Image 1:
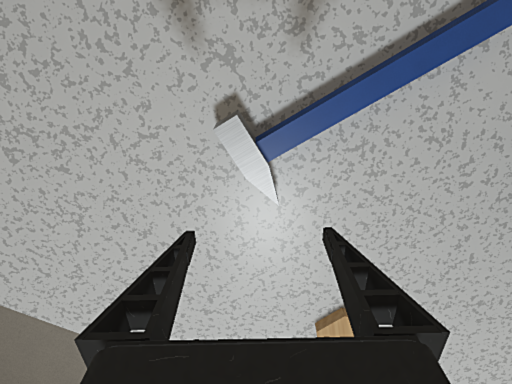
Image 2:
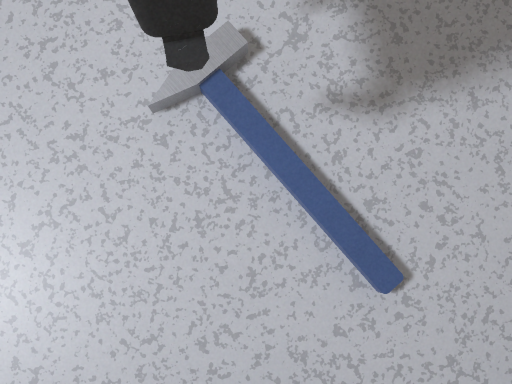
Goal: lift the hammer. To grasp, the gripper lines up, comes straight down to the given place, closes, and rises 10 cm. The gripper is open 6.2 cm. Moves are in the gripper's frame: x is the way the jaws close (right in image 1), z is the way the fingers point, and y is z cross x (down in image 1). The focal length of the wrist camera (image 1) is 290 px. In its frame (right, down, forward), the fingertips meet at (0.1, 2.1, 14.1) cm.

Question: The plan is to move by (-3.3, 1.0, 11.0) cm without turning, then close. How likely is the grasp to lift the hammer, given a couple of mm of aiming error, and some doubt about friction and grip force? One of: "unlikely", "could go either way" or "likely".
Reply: unlikely

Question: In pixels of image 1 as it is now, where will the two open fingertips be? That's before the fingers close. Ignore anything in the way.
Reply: (181, 171) and (255, 169)

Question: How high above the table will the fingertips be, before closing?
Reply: 1.2 cm
